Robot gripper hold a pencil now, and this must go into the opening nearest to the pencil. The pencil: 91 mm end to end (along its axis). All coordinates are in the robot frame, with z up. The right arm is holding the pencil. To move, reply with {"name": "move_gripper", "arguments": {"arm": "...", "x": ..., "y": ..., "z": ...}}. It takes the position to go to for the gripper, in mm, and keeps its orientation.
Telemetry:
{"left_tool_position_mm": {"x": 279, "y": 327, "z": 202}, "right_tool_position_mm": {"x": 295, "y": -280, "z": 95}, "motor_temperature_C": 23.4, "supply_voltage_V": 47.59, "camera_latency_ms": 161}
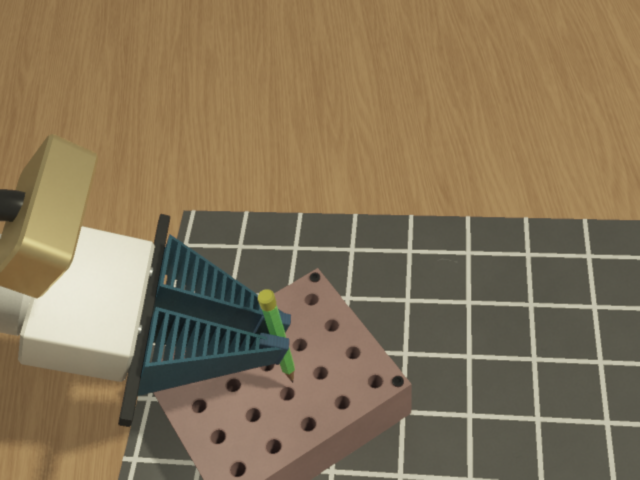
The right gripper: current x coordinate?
295

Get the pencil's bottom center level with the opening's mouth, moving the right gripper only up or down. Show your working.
Now at {"x": 295, "y": -280, "z": 95}
Move by {"x": 0, "y": 0, "z": -8}
x: 295 + 0 = 295
y: -280 + 0 = -280
z: 95 - 8 = 87
Answer: {"name": "move_gripper", "arguments": {"arm": "right", "x": 295, "y": -280, "z": 87}}

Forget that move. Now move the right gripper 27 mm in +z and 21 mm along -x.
{"name": "move_gripper", "arguments": {"arm": "right", "x": 274, "y": -280, "z": 122}}

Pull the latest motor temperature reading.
23.4 C
